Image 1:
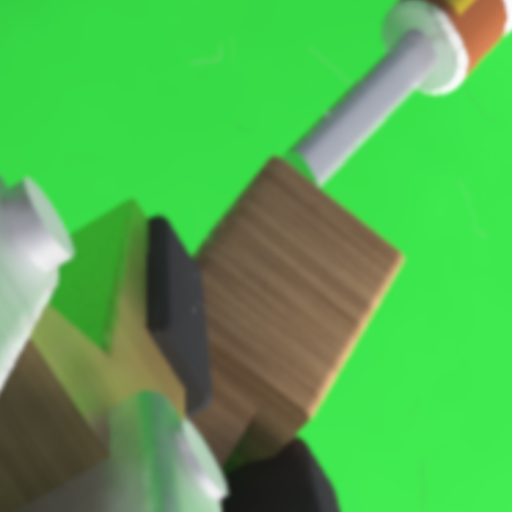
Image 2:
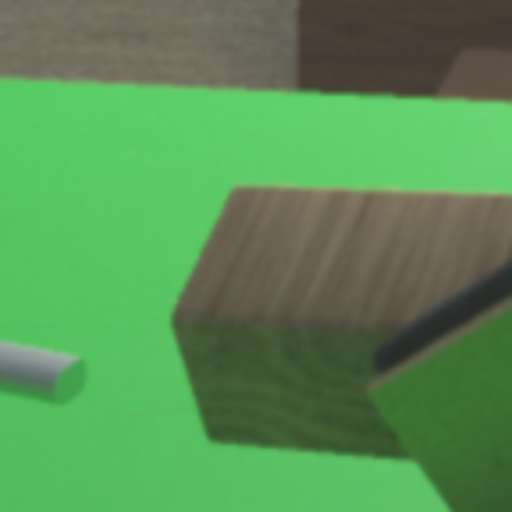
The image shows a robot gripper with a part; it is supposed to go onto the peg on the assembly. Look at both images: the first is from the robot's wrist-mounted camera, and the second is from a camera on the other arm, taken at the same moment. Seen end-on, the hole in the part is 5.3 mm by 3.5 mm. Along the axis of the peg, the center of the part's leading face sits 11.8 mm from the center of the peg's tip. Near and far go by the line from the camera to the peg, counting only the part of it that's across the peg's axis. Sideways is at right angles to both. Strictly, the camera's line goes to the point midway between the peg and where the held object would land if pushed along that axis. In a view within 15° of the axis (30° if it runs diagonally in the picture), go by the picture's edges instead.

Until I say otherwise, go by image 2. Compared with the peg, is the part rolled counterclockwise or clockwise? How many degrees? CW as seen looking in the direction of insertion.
counterclockwise, 22°
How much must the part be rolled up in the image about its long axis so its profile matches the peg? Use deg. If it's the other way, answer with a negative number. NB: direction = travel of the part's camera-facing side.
22
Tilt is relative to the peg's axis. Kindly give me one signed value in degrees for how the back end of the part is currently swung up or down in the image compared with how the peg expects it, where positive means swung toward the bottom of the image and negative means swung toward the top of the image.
-6°
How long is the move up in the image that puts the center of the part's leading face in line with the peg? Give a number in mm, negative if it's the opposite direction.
-7.5
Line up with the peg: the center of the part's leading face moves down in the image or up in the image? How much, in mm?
down, 7.5 mm
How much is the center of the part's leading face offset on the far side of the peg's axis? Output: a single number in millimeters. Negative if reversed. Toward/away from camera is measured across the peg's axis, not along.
-0.4
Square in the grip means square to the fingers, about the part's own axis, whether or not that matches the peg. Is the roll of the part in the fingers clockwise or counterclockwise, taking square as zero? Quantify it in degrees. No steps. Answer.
counterclockwise, 23°
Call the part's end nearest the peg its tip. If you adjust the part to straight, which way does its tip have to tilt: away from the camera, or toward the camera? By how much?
Away from the camera, 3 degrees
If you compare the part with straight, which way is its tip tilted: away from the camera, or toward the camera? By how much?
Toward the camera, 3 degrees
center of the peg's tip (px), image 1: (299, 173)
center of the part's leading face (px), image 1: (305, 243)
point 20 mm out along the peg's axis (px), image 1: (194, 279)
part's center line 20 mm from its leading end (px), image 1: (217, 379)
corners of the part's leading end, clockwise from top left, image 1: (275, 149), (409, 255), (333, 331), (207, 233)
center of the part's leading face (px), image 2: (220, 313)
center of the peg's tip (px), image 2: (71, 381)
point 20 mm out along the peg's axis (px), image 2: (300, 429)
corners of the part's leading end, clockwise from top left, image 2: (233, 178), (270, 309), (207, 448), (165, 318)
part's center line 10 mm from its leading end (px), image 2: (346, 321)
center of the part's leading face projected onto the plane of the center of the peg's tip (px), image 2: (87, 289)
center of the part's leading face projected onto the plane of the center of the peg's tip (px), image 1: (364, 180)
